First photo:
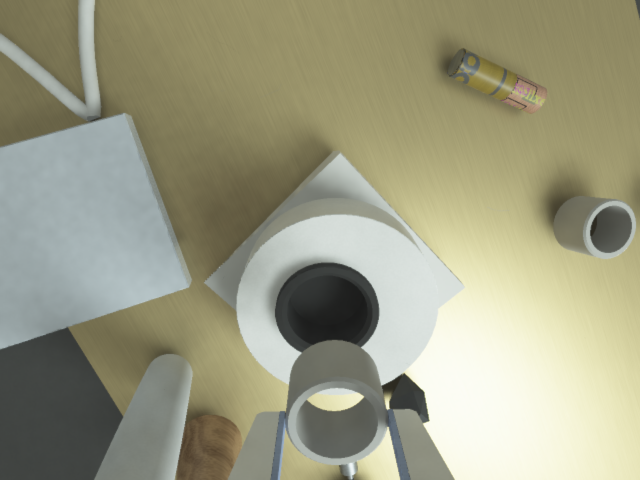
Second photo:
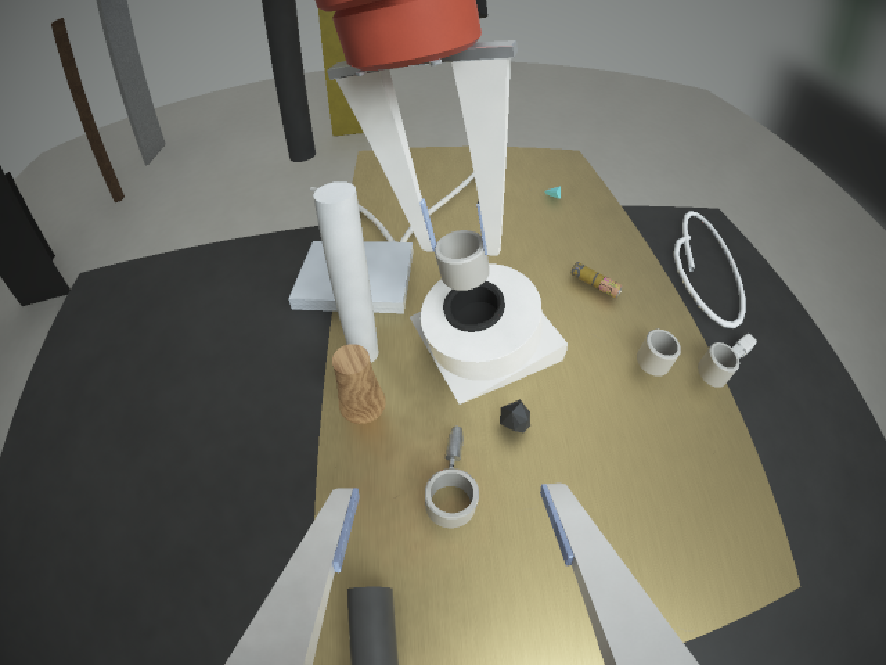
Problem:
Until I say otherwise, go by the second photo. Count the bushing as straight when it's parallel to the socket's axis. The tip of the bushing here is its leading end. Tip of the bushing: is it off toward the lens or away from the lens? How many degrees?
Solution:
Toward the lens, 4°
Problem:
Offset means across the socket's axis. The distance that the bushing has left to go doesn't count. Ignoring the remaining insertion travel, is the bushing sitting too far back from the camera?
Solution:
No.
